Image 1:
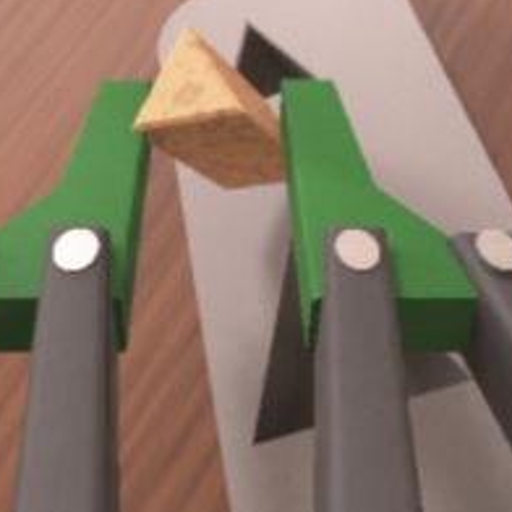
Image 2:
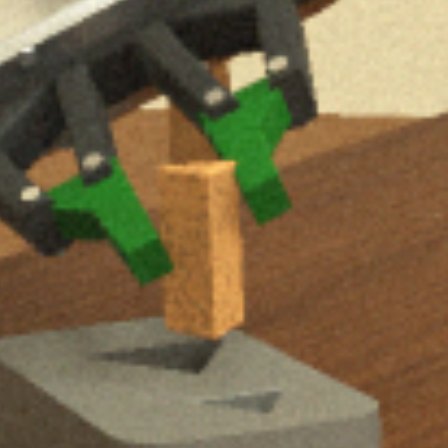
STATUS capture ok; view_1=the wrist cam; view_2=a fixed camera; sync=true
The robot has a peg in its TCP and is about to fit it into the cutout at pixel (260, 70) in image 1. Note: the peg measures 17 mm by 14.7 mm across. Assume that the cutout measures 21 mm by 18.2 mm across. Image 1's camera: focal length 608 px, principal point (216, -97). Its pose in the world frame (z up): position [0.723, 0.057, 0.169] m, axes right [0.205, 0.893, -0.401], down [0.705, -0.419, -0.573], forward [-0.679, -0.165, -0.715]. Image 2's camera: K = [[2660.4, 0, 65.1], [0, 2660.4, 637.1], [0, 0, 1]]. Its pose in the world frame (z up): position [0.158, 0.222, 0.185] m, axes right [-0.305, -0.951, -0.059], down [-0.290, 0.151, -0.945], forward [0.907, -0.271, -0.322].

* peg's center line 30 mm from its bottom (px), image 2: (202, 191)
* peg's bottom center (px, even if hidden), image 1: (270, 155)

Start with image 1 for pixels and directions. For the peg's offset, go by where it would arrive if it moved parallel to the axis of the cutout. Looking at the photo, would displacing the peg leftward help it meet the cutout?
Yes
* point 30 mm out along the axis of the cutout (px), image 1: (202, 7)
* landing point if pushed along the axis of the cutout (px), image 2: (210, 379)
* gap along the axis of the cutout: 10 mm
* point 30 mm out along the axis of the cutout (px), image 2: (240, 256)

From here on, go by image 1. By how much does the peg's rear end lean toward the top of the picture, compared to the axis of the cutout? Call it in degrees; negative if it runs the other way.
0

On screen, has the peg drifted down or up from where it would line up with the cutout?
Down

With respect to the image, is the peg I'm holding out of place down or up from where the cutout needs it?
down
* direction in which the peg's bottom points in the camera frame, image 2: [0.06, 0.94, 0.32]
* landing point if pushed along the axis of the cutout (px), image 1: (288, 170)
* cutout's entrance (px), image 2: (246, 400)
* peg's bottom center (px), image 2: (208, 332)

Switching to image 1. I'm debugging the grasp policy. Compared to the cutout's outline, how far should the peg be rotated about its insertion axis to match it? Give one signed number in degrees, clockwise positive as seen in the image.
-12°

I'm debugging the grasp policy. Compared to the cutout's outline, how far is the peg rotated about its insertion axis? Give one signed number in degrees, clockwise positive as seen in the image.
12°
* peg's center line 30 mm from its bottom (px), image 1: (200, 98)

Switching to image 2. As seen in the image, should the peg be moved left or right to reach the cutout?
Right
